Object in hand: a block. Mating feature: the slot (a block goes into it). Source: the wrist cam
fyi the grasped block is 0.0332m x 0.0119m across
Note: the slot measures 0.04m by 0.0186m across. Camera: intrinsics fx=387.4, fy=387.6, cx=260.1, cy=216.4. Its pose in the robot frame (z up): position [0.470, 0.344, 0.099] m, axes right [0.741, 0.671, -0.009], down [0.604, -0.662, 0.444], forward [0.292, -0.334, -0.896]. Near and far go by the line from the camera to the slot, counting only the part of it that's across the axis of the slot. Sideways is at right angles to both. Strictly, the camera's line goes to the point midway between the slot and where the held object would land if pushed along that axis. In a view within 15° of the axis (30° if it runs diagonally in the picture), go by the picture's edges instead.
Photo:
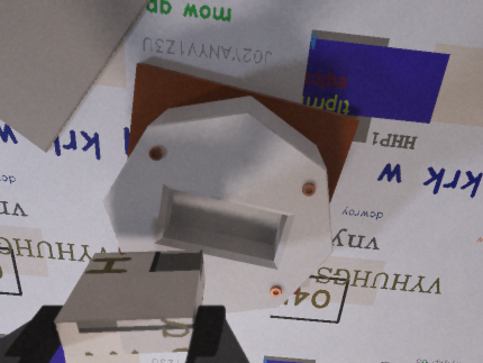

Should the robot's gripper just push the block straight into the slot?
Not yet. Tilt the block's rear end 4° to the left, pivoting on its leading end. Twist it 14° clockwise, as seen from its rear end. Shift the block 18.2 mm to the right and 14.7 mm toward the viewer. Then guide it straight in.
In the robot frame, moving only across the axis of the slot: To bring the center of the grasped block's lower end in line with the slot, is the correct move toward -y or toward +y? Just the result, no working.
+y
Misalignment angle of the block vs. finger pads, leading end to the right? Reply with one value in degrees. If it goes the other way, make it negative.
-3
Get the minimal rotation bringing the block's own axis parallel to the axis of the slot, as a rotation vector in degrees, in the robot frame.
[2, -3, 0]
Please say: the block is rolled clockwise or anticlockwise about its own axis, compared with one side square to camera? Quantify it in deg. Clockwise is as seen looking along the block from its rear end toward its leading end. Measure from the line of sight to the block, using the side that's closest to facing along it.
Anticlockwise, 22°
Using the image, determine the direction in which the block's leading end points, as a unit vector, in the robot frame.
[-0.06, -0.03, -1.00]
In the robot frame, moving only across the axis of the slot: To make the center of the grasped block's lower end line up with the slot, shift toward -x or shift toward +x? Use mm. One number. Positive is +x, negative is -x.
11.5
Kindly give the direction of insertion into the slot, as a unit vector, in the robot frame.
[0.00, 0.00, -1.00]
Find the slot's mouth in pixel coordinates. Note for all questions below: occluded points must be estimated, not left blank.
(223, 229)
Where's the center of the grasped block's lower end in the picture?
(151, 266)
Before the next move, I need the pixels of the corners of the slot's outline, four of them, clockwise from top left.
(168, 191), (288, 218), (273, 263), (161, 239)
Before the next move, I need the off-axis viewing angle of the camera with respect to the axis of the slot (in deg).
29°
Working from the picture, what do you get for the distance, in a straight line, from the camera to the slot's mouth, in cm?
13.1 cm
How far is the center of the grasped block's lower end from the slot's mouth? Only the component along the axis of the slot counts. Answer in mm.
11.7 mm
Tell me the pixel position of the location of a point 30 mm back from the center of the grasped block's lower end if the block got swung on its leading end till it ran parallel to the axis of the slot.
(120, 333)
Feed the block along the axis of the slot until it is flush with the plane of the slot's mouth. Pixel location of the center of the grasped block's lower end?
(160, 247)
